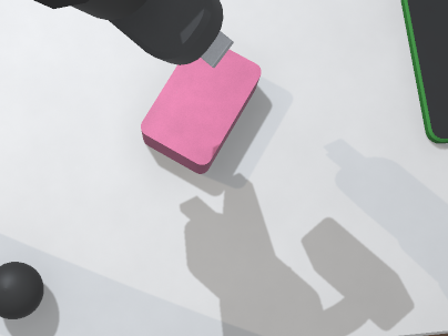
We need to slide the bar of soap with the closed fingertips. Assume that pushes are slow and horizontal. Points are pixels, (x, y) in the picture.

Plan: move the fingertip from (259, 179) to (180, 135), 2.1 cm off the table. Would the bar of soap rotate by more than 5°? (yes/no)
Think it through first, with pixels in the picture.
In the picture, it goes mostly left.
The center of mass is at (200, 105). Projected to the push's height, it's at (201, 101).
The push's line passes below the center of mass.
Pushing left, below the center of mass, turns it clockwise.
Answer: yes
